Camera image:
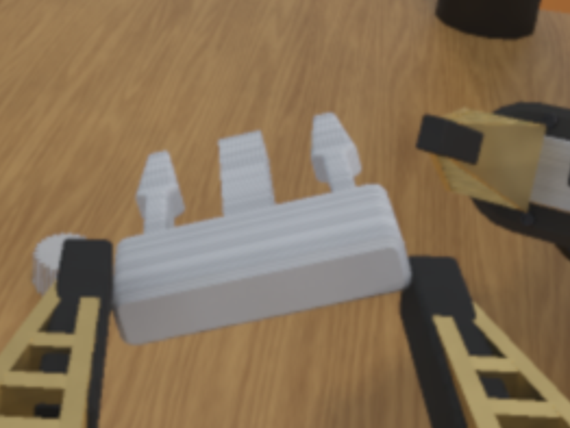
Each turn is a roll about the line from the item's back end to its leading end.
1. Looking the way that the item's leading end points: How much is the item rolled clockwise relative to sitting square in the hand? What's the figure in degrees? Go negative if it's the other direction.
-17.2
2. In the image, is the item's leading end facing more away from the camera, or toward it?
Away
